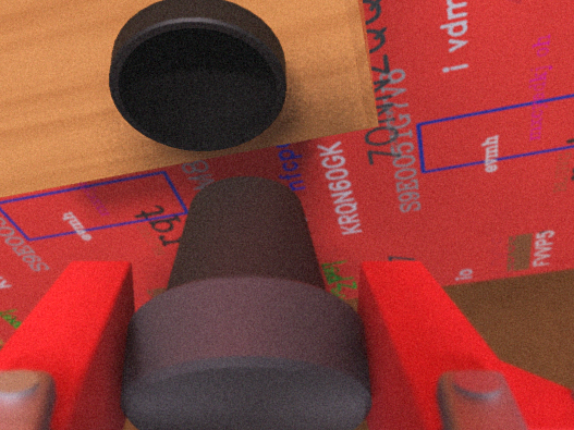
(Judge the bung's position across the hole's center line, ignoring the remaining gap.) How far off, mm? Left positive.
-8.5 mm
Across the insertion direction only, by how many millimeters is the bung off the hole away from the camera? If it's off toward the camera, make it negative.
+10.2 mm
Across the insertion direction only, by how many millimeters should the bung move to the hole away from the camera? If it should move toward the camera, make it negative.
-10.2 mm
